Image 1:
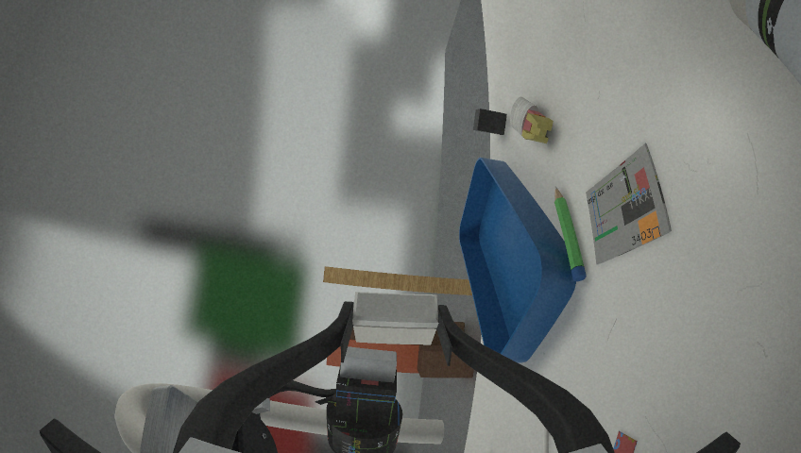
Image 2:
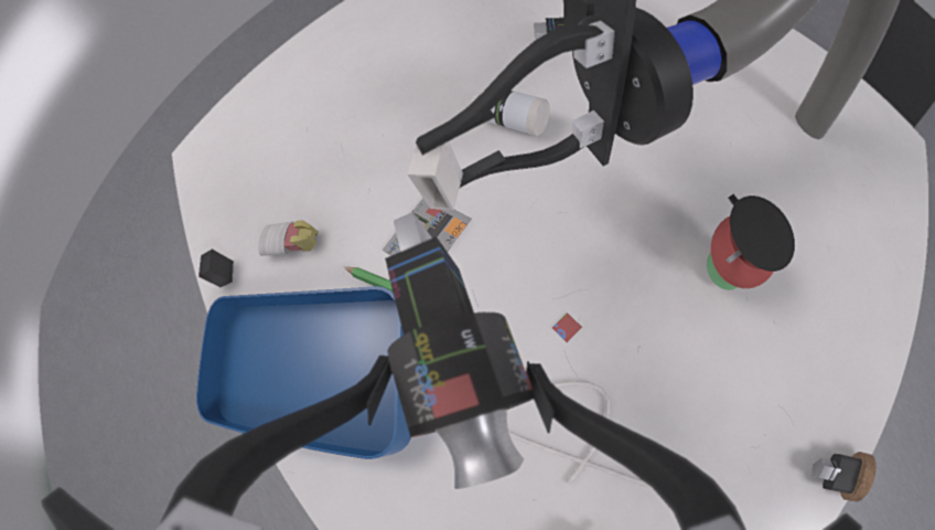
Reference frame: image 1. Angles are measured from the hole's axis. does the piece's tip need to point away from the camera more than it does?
no
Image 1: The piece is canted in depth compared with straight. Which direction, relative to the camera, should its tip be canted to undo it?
Toward the camera
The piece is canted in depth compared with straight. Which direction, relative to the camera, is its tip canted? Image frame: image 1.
Away from the camera
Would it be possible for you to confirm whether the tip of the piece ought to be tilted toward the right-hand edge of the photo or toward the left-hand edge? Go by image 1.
It ought to be tilted toward the left-hand edge.
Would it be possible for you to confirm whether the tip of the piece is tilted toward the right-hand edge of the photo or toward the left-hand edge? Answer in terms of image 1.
It is tilted toward the right-hand edge.
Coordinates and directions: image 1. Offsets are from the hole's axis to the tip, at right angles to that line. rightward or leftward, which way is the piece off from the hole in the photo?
leftward
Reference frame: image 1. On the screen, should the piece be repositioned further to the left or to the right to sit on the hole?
It should be repositioned further to the right.
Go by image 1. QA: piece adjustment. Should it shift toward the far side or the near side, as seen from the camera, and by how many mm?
Far side, 2 mm
